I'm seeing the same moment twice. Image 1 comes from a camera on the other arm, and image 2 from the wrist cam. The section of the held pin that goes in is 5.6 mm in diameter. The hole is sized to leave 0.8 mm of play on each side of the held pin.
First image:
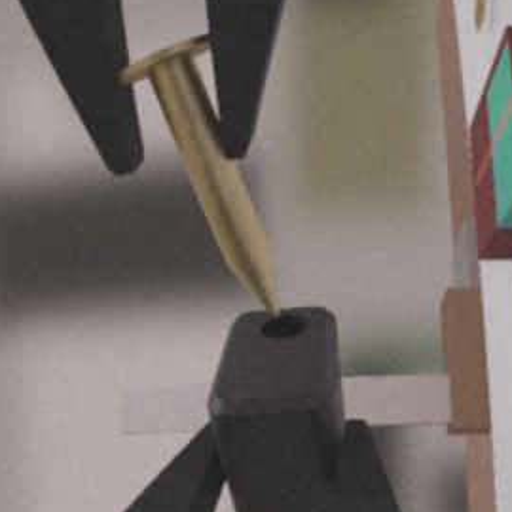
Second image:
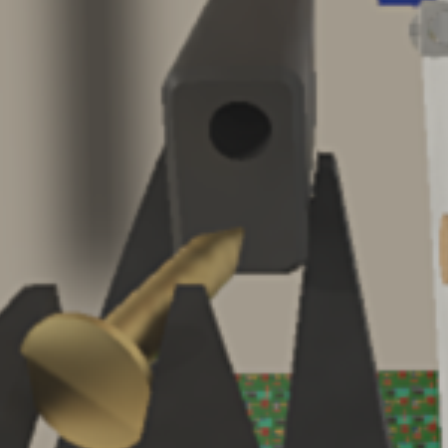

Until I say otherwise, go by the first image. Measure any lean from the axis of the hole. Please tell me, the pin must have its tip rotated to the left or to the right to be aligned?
To the left.
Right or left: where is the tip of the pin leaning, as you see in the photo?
right
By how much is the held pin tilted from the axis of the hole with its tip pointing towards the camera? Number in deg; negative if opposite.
7.5
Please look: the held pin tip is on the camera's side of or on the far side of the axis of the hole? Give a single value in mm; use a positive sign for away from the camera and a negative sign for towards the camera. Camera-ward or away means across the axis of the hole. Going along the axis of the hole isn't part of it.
-9.1
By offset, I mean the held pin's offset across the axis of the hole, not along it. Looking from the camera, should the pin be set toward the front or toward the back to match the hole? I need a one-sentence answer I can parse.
It should be set toward the back.
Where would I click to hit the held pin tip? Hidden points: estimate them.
(275, 315)
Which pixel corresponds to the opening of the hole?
(284, 326)
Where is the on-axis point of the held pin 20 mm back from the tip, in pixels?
(211, 167)
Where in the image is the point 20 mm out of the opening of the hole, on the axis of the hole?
(268, 189)
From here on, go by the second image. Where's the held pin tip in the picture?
(240, 230)
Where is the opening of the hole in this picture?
(240, 131)
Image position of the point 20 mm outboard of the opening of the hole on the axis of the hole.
(220, 210)
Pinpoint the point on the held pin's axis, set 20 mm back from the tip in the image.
(160, 309)
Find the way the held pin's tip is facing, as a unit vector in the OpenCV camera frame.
[0.26, -0.40, 0.88]
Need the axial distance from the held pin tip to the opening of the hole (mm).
6.3
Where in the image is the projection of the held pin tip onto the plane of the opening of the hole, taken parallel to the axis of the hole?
(245, 205)
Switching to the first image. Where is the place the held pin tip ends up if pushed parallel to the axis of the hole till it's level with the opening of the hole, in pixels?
(281, 359)
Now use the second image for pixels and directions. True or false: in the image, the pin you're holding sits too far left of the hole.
False
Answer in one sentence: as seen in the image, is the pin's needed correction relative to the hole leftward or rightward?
Its needed correction is leftward.
